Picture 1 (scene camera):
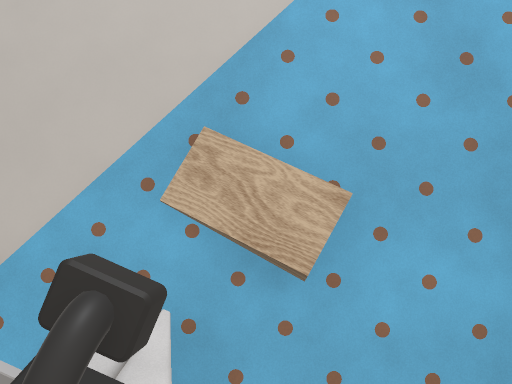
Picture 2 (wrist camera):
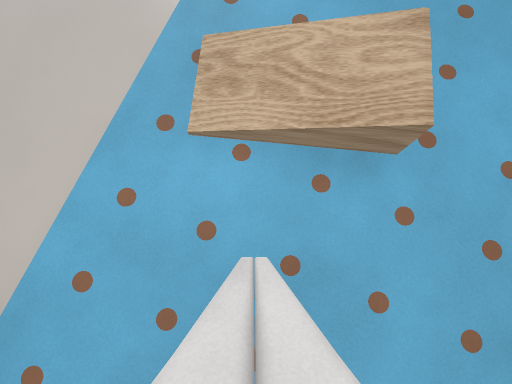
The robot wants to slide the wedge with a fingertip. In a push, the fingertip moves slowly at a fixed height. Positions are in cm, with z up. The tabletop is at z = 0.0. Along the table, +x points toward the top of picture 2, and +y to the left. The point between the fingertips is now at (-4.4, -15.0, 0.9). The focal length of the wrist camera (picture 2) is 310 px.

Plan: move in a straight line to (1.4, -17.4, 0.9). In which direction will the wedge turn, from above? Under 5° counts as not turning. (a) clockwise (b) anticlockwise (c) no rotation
c
